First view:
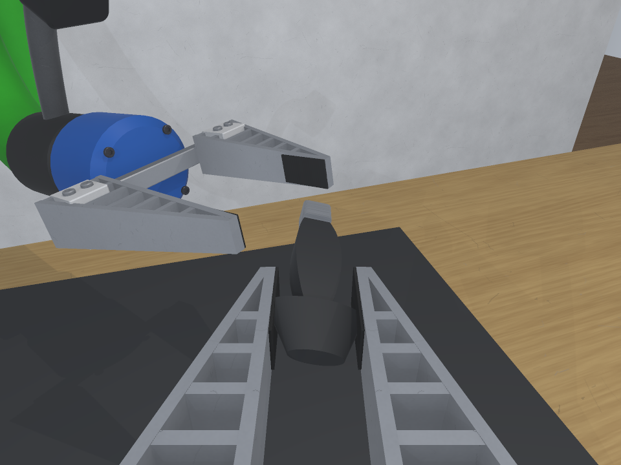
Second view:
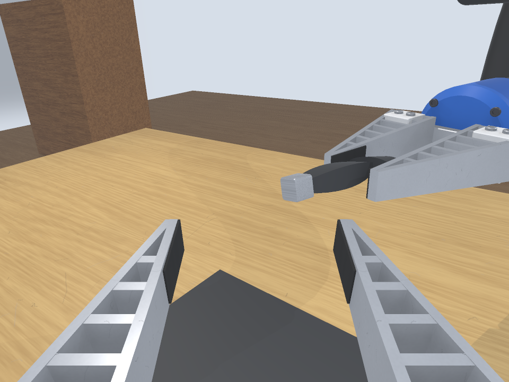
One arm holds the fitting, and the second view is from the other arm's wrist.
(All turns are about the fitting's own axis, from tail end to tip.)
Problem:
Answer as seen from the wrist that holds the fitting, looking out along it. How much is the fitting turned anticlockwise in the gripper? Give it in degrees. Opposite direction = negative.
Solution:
-14
